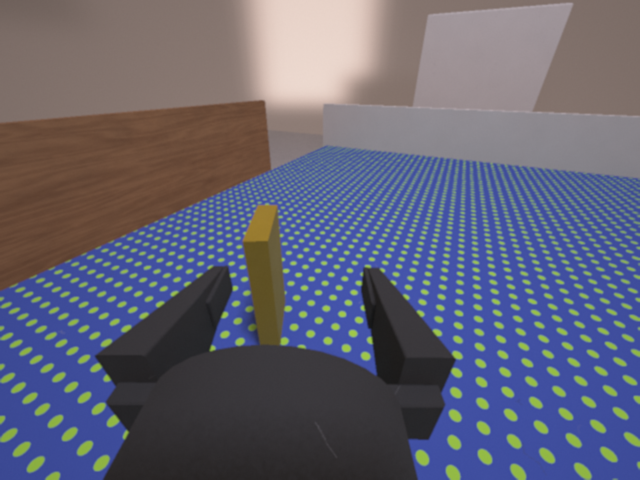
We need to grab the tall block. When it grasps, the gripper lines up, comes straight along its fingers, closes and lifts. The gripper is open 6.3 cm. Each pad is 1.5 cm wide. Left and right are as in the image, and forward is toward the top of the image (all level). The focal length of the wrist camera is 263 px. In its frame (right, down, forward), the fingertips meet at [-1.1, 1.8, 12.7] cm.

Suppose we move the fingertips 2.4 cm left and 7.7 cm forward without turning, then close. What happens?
It's held firmly, and lifts cleanly.

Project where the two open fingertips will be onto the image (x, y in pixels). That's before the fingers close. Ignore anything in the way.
[228, 209] and [314, 210]

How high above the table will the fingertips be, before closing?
10.0 cm
